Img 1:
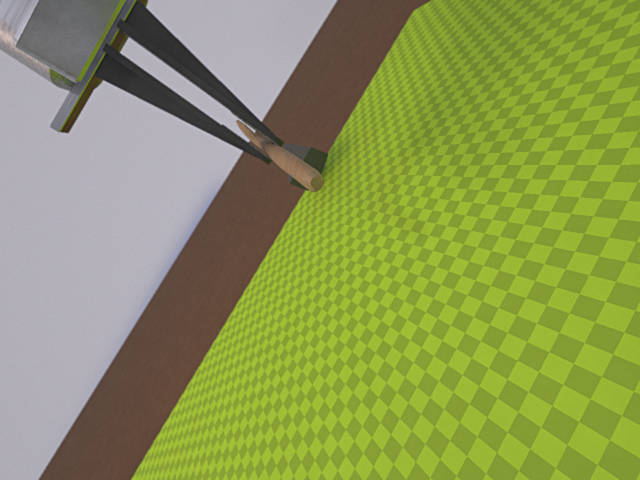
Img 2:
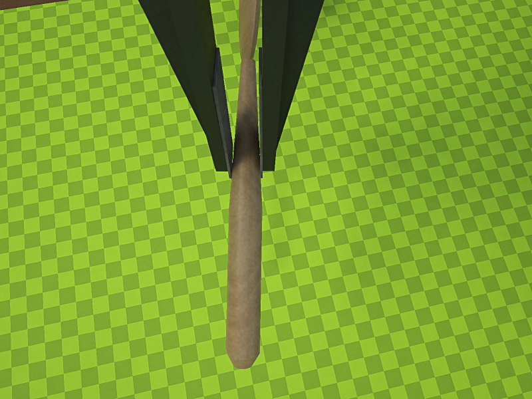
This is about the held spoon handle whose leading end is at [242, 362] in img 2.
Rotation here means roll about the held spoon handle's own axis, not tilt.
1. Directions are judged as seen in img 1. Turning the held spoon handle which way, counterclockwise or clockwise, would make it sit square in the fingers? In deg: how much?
Counterclockwise, 12.3°
